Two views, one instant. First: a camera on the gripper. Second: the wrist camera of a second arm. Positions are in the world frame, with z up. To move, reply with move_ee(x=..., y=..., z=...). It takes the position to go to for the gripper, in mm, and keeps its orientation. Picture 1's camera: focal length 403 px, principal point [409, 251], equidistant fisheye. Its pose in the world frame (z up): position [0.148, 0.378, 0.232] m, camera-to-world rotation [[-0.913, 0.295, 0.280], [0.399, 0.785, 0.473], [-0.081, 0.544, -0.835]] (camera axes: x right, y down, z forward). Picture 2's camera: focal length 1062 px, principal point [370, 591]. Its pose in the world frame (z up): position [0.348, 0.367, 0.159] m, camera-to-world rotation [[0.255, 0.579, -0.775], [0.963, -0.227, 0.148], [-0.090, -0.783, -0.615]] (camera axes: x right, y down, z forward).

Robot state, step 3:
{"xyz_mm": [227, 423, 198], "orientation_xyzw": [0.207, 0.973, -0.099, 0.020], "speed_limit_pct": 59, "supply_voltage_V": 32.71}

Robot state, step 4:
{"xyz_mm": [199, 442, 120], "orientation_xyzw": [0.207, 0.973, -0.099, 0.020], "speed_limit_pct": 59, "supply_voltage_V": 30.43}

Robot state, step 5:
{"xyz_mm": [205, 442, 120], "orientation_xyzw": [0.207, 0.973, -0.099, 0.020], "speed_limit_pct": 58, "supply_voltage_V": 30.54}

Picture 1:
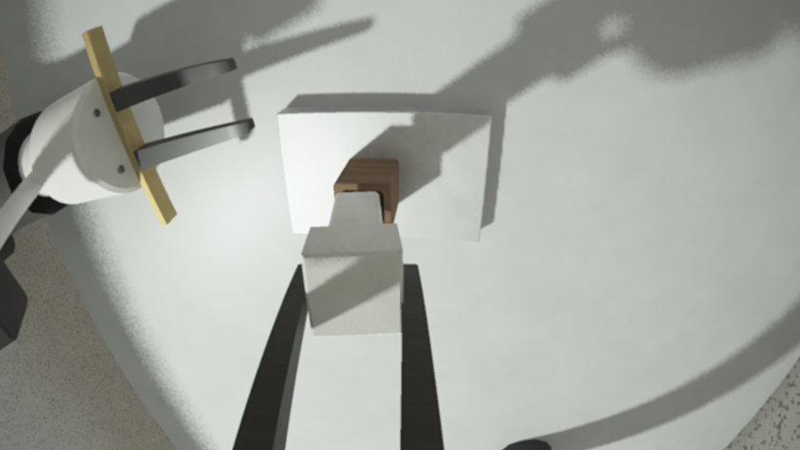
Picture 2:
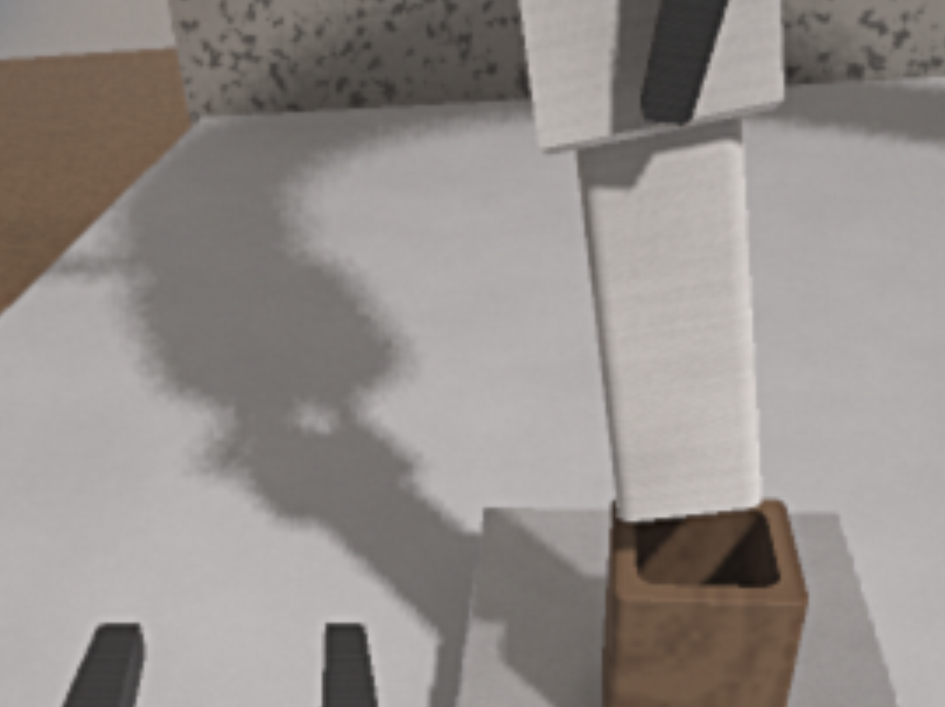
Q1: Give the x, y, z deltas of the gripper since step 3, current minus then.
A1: [-22, 19, -78]
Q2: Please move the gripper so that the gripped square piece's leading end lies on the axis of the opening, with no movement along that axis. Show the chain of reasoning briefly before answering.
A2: Now at [205, 442, 120]
Move by [1, 4, 0]
x: 205 + 1 = 206
y: 442 + 4 = 446
z: 120 + 0 = 120
So: move_ee(x=206, y=446, z=120)
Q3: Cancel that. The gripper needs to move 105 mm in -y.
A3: move_ee(x=205, y=337, z=120)
